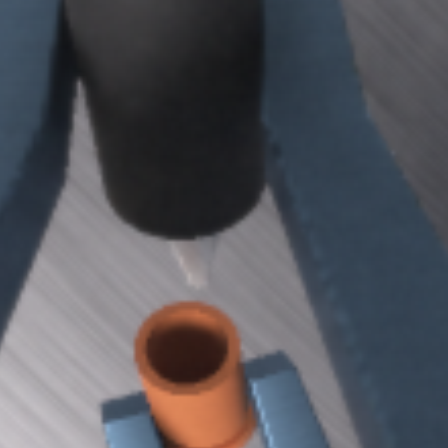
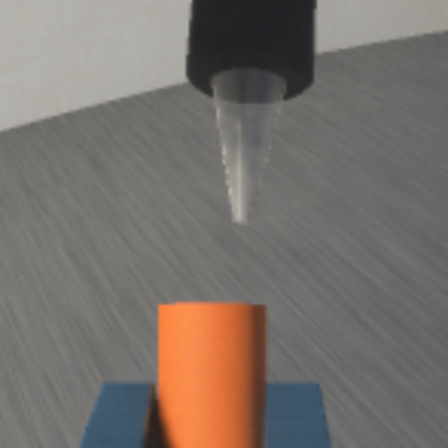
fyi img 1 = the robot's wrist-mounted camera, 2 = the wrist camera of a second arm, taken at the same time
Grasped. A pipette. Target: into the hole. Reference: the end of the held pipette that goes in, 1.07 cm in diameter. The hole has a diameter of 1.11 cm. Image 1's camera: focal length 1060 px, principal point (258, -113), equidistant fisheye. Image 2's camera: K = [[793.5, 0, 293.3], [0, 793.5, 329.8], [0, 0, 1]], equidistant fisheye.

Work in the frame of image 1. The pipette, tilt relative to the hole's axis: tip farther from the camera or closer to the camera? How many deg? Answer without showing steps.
closer, 6 degrees
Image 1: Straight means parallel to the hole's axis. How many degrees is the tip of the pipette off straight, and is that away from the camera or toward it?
6°, toward the camera
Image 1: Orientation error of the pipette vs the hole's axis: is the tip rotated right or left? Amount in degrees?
left, 1 degree
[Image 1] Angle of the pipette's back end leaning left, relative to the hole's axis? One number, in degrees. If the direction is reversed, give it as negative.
-1
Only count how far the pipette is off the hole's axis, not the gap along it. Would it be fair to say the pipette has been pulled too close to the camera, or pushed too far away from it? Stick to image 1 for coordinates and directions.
pushed
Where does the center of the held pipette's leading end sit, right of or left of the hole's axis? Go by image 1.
right
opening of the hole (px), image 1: (186, 347)
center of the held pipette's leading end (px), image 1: (199, 281)
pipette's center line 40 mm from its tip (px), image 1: (169, 54)
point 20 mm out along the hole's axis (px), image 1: (170, 277)
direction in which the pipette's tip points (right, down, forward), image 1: [0.03, 0.82, 0.57]
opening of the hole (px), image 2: (212, 304)
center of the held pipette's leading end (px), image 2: (241, 222)
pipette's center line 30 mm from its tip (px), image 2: (252, 23)
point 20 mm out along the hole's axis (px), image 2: (213, 155)
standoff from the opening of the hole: 11.3 mm
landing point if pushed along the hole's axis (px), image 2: (241, 305)
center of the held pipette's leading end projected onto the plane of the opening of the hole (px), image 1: (206, 320)
